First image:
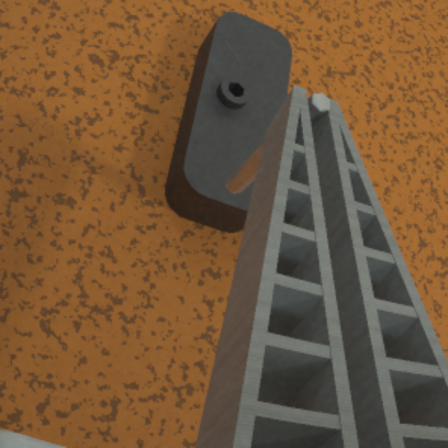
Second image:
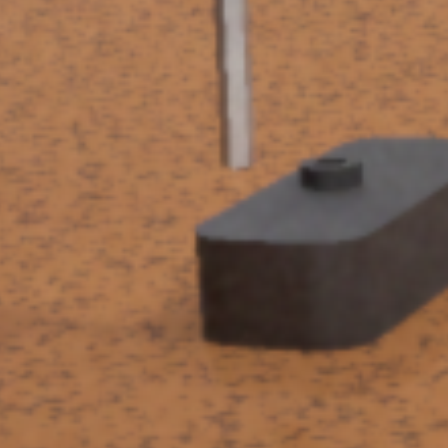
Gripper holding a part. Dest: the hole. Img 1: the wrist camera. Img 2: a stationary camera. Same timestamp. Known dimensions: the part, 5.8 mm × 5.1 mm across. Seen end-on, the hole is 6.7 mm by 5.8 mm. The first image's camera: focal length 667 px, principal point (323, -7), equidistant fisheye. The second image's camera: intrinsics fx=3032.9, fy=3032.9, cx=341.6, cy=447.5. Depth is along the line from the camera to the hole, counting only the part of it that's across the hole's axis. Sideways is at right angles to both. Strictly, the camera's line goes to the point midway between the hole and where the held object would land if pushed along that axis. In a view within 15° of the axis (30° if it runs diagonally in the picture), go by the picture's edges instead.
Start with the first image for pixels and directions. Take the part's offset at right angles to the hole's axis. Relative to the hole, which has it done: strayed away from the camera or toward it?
toward
